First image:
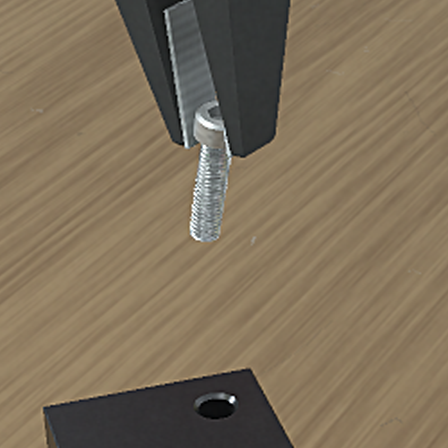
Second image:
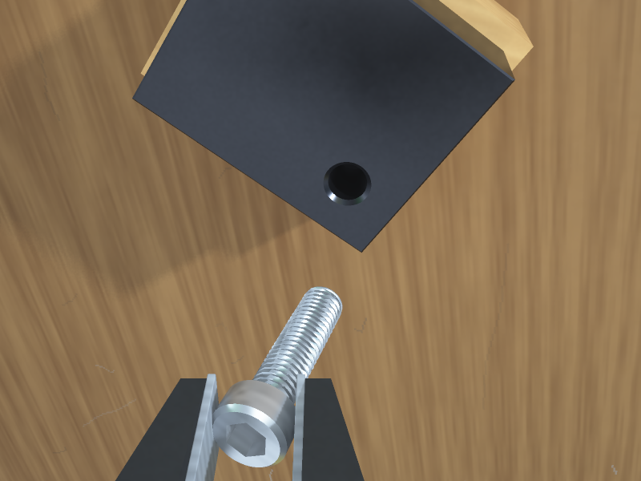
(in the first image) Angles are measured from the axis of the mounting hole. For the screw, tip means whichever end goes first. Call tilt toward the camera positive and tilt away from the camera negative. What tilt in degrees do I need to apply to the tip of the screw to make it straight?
+7°
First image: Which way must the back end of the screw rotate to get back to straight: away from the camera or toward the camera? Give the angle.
Away from the camera, 7°
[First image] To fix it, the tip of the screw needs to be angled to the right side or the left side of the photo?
It needs to be angled to the right side.
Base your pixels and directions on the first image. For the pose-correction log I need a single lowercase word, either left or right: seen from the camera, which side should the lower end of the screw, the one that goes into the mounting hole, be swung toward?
right
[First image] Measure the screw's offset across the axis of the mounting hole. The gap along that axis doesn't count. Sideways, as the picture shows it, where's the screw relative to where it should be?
Too far left
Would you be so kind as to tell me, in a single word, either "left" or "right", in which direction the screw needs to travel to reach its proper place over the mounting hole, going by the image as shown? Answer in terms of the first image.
right
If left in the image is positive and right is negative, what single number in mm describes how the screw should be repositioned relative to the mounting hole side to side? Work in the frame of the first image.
-0.7 mm
